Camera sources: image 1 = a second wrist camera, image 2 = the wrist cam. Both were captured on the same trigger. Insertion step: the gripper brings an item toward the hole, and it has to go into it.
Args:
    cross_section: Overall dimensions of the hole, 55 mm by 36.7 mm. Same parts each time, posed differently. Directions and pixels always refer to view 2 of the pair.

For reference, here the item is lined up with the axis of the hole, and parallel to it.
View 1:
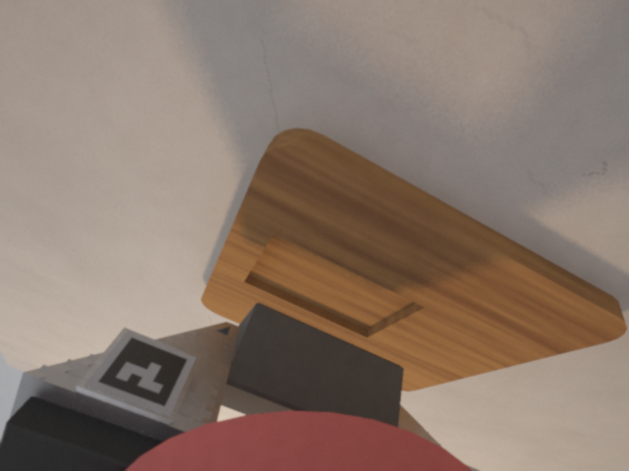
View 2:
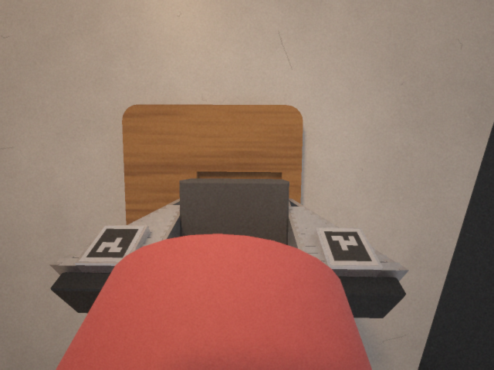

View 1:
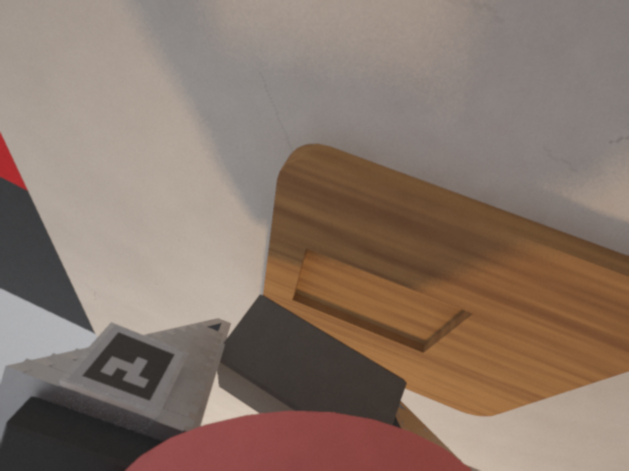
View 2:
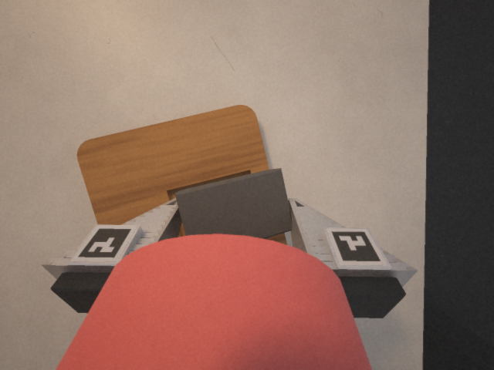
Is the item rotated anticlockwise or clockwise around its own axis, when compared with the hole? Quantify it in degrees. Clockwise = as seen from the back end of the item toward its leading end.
Clockwise, 1°
